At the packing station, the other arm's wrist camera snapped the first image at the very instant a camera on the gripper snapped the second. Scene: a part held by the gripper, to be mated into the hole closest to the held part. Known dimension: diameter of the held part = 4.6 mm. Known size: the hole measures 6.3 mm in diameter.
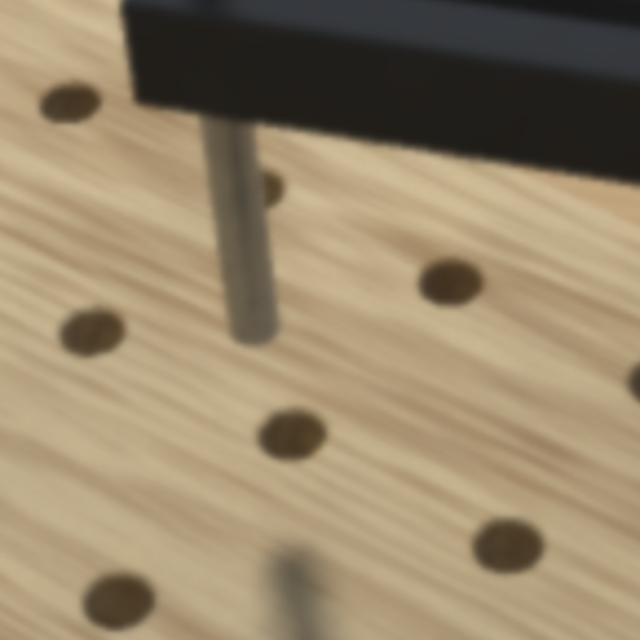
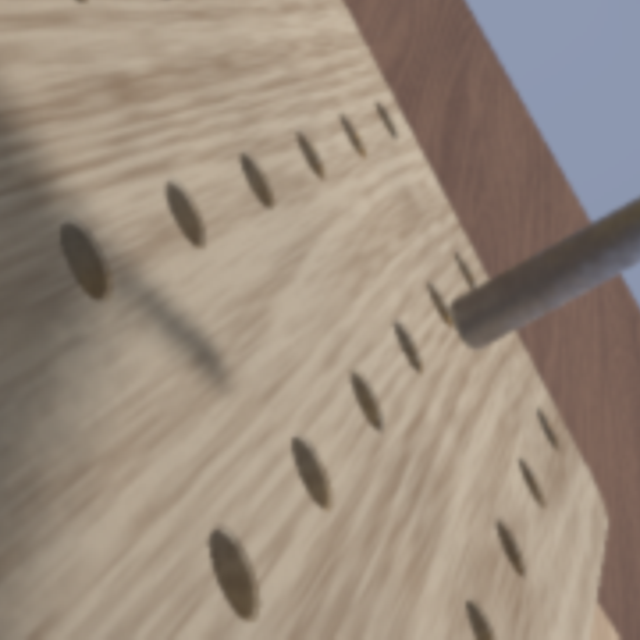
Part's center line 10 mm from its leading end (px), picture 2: (563, 271)
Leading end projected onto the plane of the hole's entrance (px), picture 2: (281, 421)
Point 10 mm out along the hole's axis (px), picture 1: (283, 354)
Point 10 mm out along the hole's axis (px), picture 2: (413, 418)
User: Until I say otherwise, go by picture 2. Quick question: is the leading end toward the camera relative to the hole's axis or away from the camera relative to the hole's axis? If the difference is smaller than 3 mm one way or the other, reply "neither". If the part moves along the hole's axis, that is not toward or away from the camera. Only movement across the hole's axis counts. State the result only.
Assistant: neither
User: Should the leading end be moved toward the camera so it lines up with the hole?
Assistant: No
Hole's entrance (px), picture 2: (312, 470)
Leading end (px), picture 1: (255, 331)
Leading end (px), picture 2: (460, 327)
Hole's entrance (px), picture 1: (292, 433)
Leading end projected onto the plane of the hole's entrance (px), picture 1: (272, 474)
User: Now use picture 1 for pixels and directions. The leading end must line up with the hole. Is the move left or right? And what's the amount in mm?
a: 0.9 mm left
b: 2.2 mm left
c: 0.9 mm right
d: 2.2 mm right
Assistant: d
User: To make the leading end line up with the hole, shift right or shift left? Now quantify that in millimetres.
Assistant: 2.2 mm right
